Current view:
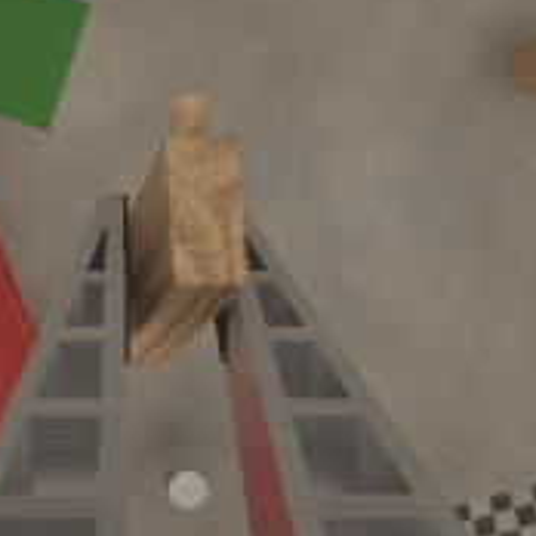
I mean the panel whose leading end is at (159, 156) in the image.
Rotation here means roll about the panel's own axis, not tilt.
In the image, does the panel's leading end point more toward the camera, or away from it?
away
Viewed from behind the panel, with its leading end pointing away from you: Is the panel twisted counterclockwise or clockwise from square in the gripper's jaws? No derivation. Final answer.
clockwise
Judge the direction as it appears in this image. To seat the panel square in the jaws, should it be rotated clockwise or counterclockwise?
counterclockwise
